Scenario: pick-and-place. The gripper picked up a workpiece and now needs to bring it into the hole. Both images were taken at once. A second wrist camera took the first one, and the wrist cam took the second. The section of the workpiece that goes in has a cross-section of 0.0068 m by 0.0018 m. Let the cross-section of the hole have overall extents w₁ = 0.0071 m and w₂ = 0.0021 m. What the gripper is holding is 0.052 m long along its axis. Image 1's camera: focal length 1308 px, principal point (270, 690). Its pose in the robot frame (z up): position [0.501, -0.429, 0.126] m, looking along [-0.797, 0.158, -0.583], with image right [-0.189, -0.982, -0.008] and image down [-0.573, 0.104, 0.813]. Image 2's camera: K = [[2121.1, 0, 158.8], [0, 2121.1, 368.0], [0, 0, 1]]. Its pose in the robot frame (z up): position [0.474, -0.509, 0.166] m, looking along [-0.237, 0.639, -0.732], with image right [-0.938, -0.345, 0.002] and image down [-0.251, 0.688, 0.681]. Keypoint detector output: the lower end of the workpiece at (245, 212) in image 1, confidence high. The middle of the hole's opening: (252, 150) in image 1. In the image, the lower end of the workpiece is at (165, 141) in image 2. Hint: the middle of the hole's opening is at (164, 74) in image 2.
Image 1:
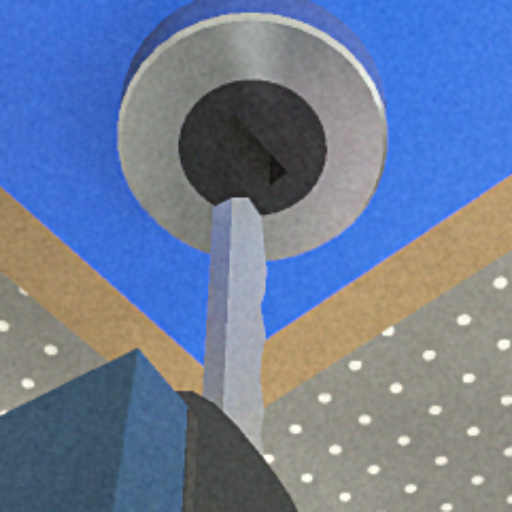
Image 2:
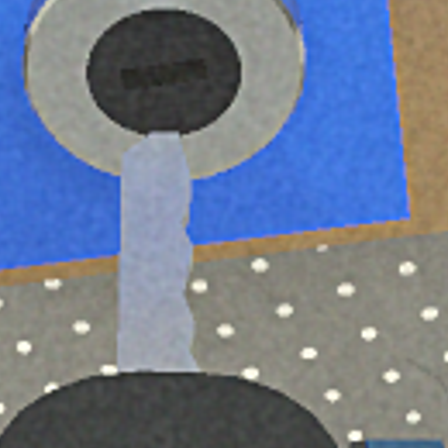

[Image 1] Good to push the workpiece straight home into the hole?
No. Roll the workpiece 10° anticlockwise, as seen from its tail end. Then slide it straight in.
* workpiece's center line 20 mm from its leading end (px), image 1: (240, 374)
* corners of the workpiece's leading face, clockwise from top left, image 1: (229, 207), (248, 198), (261, 217), (242, 226)
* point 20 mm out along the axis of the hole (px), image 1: (248, 298)
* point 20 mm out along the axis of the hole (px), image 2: (165, 228)
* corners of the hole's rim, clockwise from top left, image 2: (119, 69), (204, 58), (208, 78), (123, 90)
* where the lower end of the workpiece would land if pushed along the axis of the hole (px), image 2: (164, 79)
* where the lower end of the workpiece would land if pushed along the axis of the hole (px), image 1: (247, 154)
